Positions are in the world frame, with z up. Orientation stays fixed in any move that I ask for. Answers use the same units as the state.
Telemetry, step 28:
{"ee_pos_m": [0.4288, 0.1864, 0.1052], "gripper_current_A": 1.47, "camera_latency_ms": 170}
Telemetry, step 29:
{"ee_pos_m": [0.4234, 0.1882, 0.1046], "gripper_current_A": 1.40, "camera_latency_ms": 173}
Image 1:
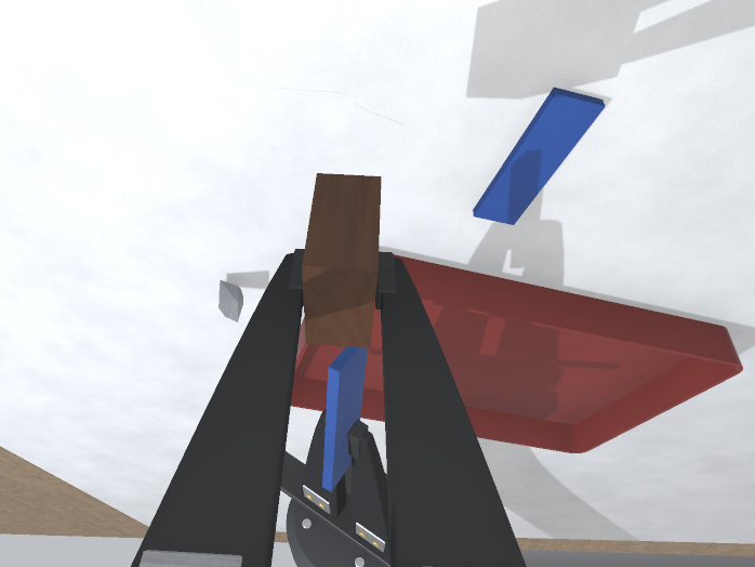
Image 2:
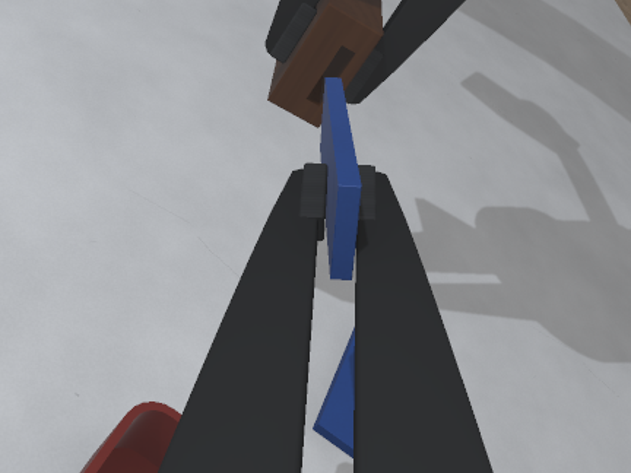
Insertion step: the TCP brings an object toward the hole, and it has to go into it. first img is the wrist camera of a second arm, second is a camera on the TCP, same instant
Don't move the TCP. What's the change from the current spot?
[0.0000, 0.0000, 0.0000]
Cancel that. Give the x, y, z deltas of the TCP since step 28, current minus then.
[-0.0054, 0.0018, -0.0006]
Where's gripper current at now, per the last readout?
1.40 A
